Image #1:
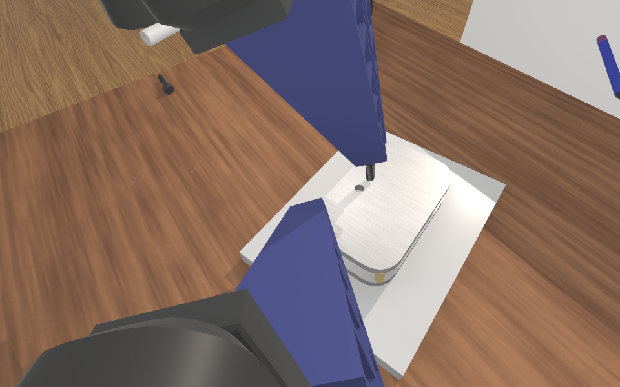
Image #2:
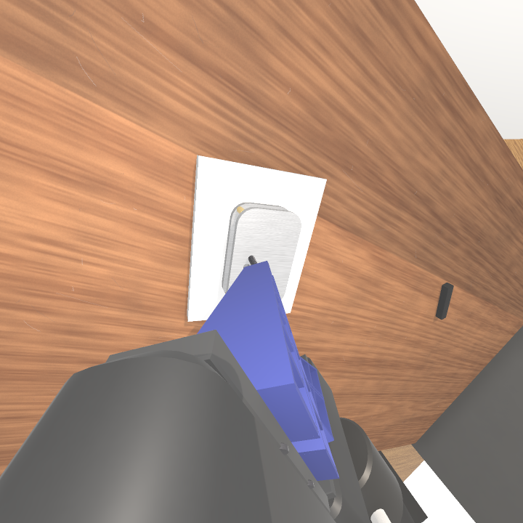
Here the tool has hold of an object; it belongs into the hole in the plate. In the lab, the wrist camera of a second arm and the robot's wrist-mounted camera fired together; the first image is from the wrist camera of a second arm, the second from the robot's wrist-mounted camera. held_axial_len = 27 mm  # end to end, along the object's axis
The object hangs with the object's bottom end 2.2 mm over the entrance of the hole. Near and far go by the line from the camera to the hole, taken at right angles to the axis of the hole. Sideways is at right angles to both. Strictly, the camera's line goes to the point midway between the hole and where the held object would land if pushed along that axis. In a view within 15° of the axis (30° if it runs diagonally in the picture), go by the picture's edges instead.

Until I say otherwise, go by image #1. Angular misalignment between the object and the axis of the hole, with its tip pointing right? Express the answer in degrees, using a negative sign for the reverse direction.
5.6
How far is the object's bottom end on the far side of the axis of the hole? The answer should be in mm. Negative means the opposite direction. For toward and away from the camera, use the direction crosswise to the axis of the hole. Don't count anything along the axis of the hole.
7.0
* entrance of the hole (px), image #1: (359, 188)
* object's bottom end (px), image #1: (370, 178)
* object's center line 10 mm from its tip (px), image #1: (370, 166)
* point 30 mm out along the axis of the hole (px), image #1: (363, 151)
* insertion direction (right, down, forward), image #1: [0.05, 0.61, 0.79]
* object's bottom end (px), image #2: (251, 258)
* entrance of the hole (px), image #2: (246, 267)
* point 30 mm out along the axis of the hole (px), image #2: (259, 286)
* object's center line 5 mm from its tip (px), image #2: (252, 261)
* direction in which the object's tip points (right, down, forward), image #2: [-0.27, -0.50, 0.82]
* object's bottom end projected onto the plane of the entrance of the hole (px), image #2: (250, 256)
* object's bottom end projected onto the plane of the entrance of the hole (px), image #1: (369, 180)
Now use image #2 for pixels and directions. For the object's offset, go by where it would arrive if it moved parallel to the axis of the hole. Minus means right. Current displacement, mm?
-6.9 mm
